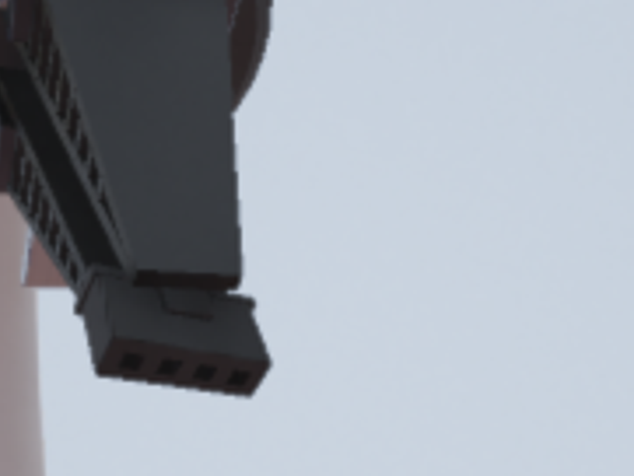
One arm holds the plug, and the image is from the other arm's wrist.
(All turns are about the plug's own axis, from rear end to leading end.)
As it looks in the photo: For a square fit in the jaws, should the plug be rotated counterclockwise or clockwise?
Counterclockwise

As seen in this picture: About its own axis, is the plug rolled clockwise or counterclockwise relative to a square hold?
Clockwise
